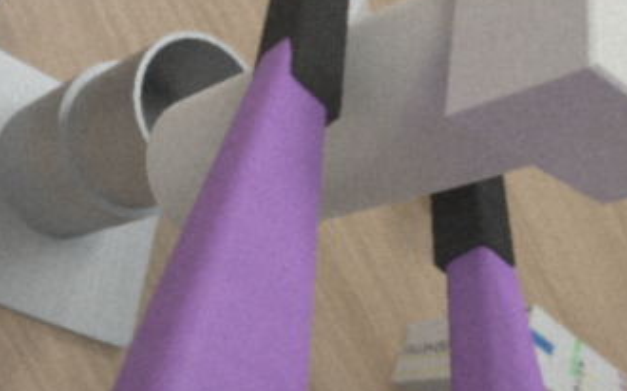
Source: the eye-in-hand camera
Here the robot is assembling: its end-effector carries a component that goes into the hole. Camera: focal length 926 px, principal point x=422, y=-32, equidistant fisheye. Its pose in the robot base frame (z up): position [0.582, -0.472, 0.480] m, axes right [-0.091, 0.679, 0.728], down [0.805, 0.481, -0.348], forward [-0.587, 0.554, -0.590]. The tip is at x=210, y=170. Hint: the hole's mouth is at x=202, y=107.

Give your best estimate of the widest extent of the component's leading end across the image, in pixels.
150
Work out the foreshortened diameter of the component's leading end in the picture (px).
119
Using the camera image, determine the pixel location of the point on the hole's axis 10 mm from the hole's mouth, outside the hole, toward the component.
x=233, y=94
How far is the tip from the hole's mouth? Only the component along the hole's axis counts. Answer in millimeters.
14.5 mm
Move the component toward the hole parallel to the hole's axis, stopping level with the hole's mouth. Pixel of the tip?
x=164, y=185
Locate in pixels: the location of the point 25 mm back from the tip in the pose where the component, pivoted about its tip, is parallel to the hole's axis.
x=307, y=136
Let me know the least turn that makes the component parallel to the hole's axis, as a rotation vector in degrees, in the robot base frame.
[0, 0, 0]
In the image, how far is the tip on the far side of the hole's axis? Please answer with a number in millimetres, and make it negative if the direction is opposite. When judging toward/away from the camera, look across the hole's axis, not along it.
-14.6
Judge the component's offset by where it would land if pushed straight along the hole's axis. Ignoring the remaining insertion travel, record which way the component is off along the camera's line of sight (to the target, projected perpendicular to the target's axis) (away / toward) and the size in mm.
Toward, 14.6 mm
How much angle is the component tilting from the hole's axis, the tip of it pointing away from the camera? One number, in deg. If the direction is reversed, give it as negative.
0
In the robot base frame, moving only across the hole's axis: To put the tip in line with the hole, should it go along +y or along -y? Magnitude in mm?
4.0 mm +y
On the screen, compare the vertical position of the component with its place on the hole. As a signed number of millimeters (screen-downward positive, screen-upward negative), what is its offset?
+10.7 mm
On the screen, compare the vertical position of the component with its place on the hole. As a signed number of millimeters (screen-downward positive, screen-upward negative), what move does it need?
-10.7 mm
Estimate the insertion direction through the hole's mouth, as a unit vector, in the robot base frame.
[0.00, 0.00, -1.00]
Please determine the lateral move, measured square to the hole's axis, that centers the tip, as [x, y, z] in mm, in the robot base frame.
[-17.6, 4.0, 0.0]
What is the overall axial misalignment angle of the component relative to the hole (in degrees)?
0
